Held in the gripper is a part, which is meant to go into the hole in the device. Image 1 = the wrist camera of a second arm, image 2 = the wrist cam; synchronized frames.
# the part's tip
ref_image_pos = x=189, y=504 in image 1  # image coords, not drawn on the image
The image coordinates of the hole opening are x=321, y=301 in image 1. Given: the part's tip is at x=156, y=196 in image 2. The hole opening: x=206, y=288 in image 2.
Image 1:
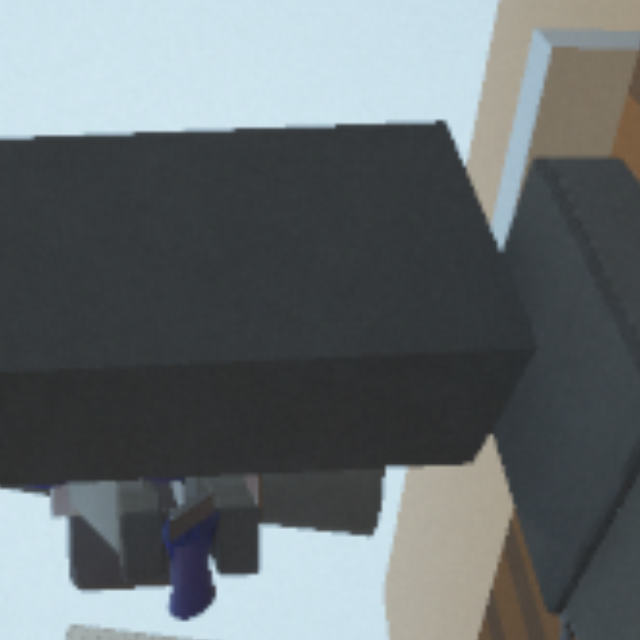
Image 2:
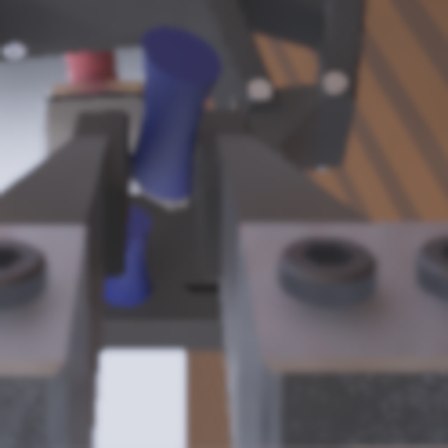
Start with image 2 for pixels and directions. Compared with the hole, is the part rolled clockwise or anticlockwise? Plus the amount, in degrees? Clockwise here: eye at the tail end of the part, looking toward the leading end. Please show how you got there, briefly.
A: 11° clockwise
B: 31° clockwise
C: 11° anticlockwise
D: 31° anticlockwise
Across its leading end, its midline runs from x=131, y=181 to x=182, y=211
Matched to the hole, that would run from x=126, y=195 to x=186, y=197
So it's rolled about 31° clockwise
Final answer: B
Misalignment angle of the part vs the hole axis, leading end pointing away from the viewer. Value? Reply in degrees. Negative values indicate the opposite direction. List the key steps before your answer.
Leading end at x=156, y=196
30 mm back along its center line: x=178, y=72
If it were straight, that would be at x=154, y=72
The difference has a component of 1.8 px away from the viewer
At about 8.32 px/mm, that's 1.8 / 8.32 = 0.2 mm
Its tail end leans asin(0.2 / 30) = 0° that way
Final answer: 0
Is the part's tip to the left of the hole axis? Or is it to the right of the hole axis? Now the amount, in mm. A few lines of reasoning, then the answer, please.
Leading end at x=156, y=196, hole at x=206, y=288
Gap along the axis ≈ 51.7 mm
Pushed straight in, it lands at x=159, y=328
Its miss has a component of 45.5 px to the left
Scale that way ≈ 5.94 px/mm
Offset = 45.5 / 5.94 = 7.7 mm
Final answer: left, 7.7 mm
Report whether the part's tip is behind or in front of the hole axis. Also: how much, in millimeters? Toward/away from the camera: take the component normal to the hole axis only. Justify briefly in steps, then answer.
Image 2: leading end at x=156, y=196, hole at x=206, y=288
Image 1: leading end at x=189, y=504, hole at x=321, y=301
Let g be the gap along the axis, d the offset away from image 2's camera, and s the offset to the right in image 2
s ≈ -7.7 mm
In image 2 it looks 10.7 mm out along the axis: 0.35 g + 0.94 d + 0.05 s = 10.7
In image 1 it looks 31.7 mm out along the axis: 0.66 g + 0.68 d - 0.32 s = 31.7
Solving: g = 52.2 mm, d = -7.6 mm
Final answer: in front, 7.6 mm
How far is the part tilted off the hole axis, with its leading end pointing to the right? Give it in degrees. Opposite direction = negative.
-5
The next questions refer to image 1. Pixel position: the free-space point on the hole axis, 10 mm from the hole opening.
x=304, y=364
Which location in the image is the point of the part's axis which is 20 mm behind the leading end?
x=191, y=565
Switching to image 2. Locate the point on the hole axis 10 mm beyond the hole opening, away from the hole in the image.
x=207, y=266
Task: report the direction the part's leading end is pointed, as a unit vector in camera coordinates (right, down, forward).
[-0.09, 0.53, 0.85]
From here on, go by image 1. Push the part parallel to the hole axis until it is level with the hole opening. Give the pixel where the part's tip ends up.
x=225, y=250
